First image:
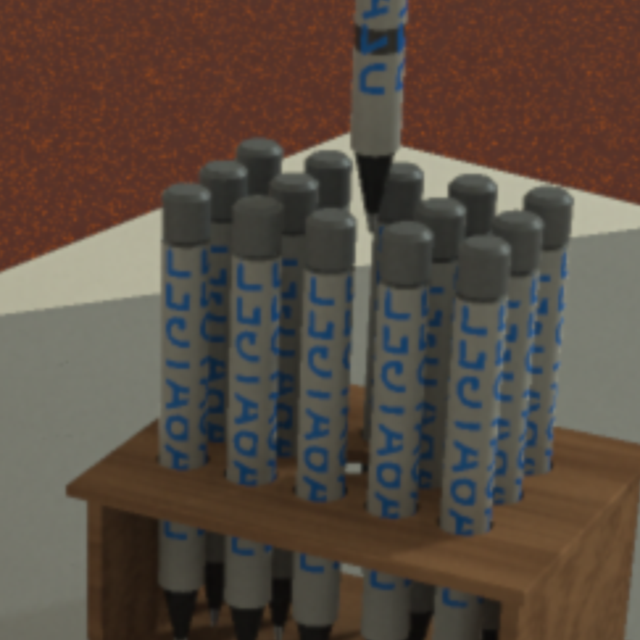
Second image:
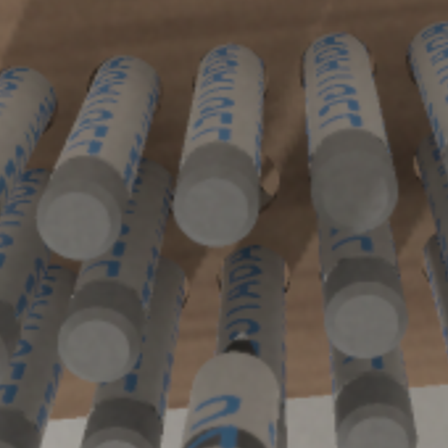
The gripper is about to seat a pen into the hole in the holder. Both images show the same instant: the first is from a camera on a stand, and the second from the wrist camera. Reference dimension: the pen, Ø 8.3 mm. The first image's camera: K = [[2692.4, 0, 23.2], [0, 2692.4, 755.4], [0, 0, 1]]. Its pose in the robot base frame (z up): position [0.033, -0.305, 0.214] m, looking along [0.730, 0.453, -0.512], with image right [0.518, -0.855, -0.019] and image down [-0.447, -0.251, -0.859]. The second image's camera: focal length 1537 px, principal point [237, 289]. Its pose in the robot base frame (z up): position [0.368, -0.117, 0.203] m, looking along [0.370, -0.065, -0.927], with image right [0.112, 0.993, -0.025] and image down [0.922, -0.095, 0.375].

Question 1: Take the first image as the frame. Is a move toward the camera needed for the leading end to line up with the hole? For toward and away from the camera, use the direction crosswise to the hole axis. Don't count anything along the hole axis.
yes
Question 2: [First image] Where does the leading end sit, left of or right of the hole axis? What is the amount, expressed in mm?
1 mm right
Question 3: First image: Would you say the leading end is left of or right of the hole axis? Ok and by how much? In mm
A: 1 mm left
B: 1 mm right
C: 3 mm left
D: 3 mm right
B
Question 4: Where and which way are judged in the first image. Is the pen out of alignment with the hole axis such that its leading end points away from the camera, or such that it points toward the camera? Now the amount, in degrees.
3° away
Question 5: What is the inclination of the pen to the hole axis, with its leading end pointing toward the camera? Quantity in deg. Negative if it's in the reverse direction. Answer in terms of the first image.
-3
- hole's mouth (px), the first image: [353, 461]
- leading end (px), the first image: [371, 232]
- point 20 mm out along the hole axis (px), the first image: [358, 354]
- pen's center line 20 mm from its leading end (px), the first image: [376, 118]
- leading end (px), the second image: [242, 336]
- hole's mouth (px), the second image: [242, 182]
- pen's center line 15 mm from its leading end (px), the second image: [235, 392]
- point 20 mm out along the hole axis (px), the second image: [238, 236]
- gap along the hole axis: 40 mm
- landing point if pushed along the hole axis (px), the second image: [249, 209]
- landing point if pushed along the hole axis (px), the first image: [360, 452]
